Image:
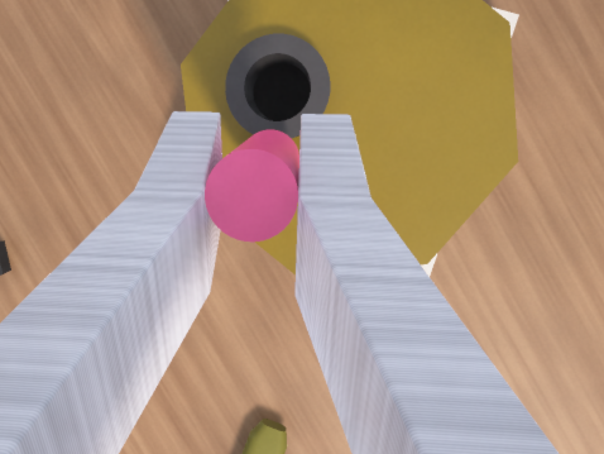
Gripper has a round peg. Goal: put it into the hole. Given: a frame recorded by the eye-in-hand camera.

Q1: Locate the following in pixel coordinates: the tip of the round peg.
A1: (270, 159)
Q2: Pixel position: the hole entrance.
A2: (277, 87)
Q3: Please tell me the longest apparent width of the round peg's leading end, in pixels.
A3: 59 px
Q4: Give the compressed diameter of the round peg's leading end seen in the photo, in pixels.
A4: 58 px
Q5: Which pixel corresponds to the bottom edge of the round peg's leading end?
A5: (269, 188)
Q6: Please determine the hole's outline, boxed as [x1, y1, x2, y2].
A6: [244, 53, 310, 121]
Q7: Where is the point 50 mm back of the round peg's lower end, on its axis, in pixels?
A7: (256, 186)
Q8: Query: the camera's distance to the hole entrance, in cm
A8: 16.9 cm
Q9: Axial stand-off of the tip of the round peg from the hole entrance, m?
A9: Unclear from nearly end-on: roughly 0.0050 to 0.0230 m. A look from the side would help.
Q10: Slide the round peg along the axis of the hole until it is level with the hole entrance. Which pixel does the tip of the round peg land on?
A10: (271, 157)
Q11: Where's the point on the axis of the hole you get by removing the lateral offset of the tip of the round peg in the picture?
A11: (275, 85)
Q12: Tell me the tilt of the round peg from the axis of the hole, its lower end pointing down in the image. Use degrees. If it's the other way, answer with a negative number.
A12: -2
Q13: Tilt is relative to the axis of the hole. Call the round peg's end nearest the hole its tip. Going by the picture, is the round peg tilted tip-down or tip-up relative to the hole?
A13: tip-up
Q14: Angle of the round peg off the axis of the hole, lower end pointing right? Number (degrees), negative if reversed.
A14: -1
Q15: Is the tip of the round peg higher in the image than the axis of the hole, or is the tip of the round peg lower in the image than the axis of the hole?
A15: lower
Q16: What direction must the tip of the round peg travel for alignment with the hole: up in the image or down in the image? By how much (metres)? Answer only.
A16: up, 0.0163 m
